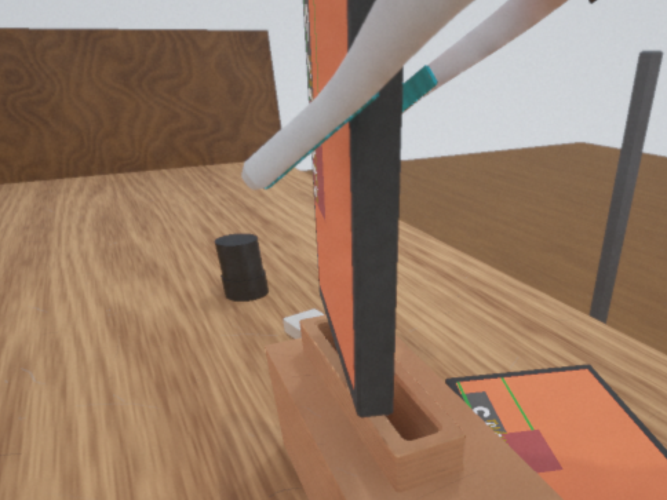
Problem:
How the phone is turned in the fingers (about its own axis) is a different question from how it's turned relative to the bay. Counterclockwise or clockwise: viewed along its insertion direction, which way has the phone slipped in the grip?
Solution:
It has slipped counterclockwise in the grip.
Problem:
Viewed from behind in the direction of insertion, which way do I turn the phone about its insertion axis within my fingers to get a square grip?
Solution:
Clockwise
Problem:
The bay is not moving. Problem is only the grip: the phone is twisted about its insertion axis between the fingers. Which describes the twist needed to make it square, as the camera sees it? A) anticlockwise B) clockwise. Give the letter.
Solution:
B
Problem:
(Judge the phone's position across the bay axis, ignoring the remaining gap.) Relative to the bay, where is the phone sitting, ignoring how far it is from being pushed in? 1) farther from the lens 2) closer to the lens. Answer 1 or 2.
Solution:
2
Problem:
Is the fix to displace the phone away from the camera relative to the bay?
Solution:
Yes
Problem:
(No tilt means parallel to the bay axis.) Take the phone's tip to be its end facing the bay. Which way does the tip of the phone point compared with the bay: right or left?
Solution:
Left
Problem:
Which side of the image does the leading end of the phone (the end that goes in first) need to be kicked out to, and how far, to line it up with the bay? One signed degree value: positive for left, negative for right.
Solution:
-4°
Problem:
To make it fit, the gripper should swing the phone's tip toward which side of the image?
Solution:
Right
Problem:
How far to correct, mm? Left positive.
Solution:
-4.5 mm
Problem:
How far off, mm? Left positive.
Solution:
4.5 mm
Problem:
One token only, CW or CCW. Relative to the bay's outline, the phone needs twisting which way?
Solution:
CCW
